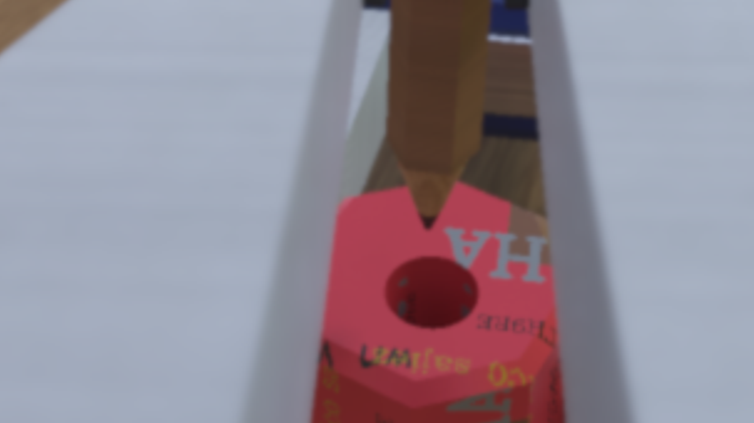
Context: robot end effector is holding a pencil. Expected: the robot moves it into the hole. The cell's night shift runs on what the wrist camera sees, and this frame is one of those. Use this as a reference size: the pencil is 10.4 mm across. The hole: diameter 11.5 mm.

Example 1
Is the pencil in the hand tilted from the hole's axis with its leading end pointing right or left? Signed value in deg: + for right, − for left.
-2
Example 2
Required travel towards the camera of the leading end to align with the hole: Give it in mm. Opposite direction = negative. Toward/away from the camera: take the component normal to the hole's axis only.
-4
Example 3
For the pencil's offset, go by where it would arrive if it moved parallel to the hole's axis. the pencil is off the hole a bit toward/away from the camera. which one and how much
toward, 4 mm
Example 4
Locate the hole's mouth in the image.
[431, 291]
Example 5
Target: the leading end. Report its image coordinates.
[427, 226]
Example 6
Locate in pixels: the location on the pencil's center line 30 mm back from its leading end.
[439, 25]
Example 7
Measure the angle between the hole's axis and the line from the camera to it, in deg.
42°
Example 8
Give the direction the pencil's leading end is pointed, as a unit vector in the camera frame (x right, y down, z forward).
[-0.03, 0.83, 0.56]
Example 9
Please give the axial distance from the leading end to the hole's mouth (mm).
15 mm
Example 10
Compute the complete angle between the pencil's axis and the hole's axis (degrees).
2°
